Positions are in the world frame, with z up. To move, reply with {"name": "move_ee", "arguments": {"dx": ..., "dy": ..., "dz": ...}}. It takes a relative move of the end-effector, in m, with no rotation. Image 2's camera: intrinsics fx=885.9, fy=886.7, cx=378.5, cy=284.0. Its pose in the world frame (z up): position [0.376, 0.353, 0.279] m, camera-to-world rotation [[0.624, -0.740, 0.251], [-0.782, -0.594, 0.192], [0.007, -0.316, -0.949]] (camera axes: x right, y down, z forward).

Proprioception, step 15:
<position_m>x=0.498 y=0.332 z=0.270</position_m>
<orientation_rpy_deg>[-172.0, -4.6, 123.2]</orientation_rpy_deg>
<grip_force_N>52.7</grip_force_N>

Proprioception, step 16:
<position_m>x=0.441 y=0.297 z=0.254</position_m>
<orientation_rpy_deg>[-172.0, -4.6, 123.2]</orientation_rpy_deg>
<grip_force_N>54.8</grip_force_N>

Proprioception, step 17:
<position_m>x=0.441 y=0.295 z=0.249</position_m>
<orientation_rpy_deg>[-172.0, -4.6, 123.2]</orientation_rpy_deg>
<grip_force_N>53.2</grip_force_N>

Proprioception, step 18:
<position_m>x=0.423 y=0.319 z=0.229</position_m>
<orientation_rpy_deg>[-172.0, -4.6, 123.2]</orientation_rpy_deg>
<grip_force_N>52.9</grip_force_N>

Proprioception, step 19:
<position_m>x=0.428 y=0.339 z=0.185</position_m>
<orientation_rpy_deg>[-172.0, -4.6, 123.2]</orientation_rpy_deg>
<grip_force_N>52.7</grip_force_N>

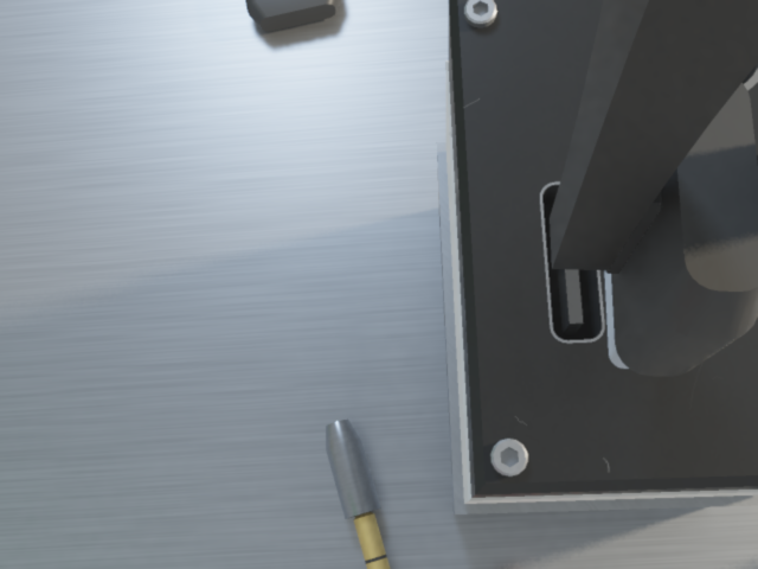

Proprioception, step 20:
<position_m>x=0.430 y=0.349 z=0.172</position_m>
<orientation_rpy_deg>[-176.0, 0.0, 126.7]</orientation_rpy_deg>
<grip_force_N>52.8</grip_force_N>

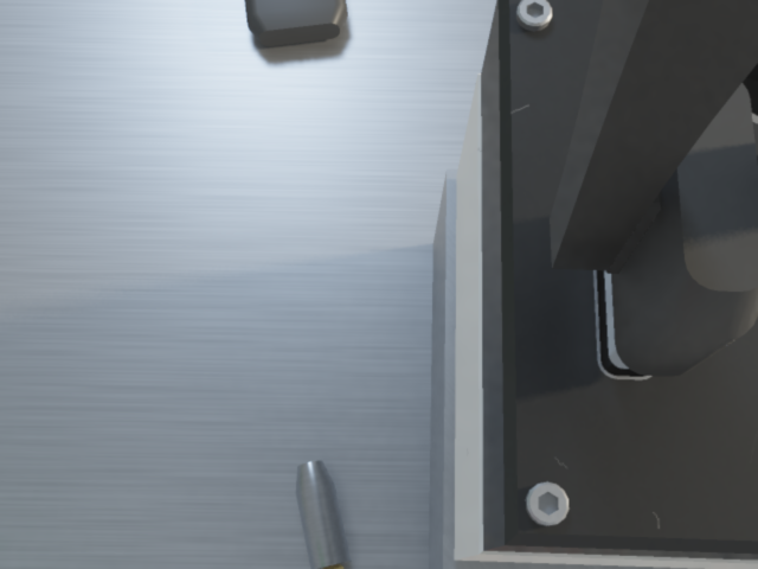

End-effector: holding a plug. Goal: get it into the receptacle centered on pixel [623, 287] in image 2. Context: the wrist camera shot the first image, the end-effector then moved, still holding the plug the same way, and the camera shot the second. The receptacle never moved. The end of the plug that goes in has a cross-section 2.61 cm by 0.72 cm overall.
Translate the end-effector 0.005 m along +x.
{"name": "move_ee", "arguments": {"dx": 0.005, "dy": 0.000, "dz": 0.000}}

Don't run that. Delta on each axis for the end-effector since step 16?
x=-0.011 y=0.052 z=-0.082

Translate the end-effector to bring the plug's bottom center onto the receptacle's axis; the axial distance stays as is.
{"name": "move_ee", "arguments": {"dx": 0.000, "dy": 0.000, "dz": 0.000}}
